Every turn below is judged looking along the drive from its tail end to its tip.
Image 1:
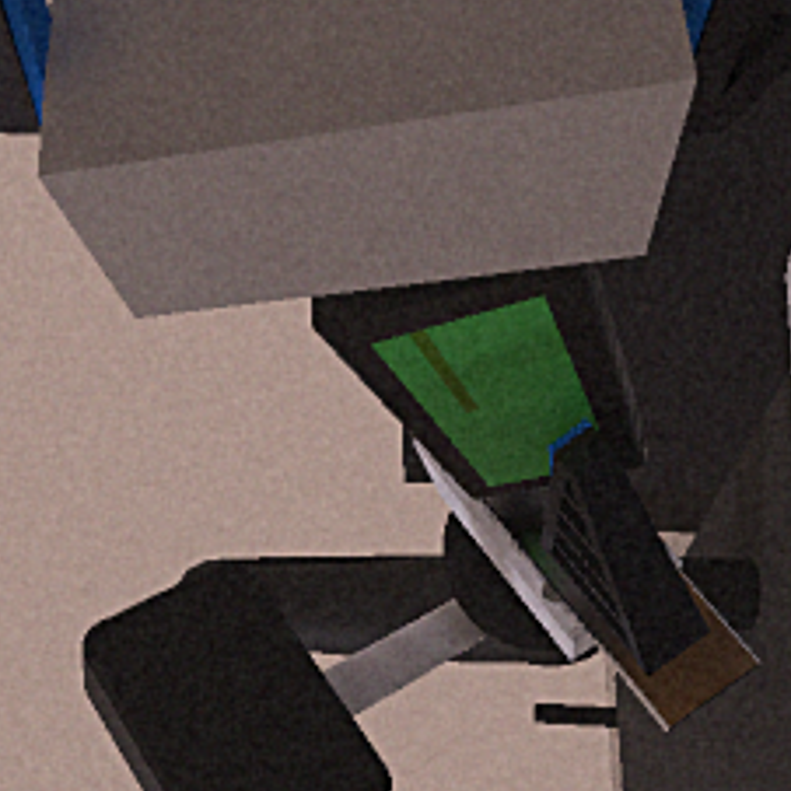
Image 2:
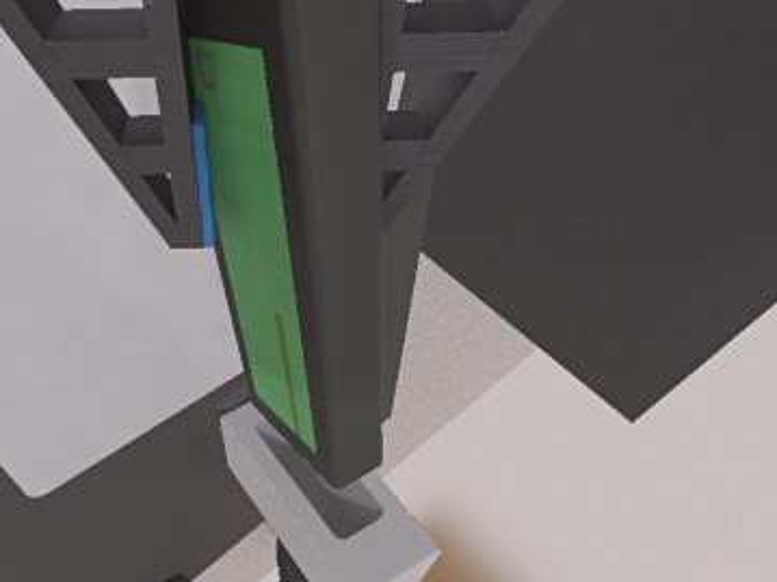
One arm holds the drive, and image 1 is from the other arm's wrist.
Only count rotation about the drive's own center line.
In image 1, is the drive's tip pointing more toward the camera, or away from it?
toward
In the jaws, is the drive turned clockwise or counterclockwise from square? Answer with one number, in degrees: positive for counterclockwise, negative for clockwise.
30
